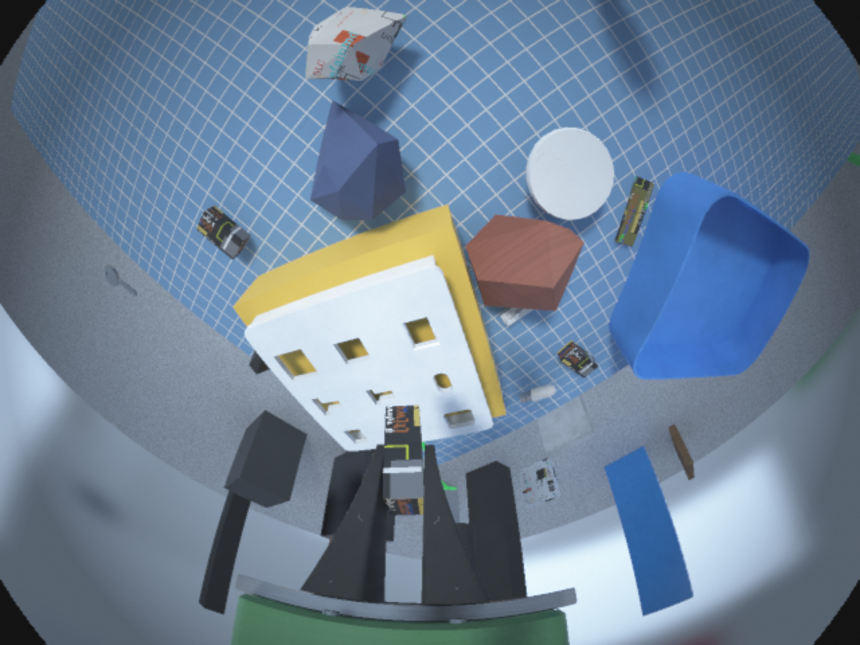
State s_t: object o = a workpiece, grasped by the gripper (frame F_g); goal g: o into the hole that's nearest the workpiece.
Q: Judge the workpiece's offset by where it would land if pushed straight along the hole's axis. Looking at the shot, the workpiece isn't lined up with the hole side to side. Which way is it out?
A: Left
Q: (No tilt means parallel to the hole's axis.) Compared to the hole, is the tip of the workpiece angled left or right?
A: Left.
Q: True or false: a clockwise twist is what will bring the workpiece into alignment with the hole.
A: False
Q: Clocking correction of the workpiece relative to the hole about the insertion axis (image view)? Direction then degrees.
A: CCW 17 deg
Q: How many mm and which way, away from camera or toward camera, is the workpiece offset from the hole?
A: 2.9 mm toward the camera.
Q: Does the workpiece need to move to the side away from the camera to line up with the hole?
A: Yes
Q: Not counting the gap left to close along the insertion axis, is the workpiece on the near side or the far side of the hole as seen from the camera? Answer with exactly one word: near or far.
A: near
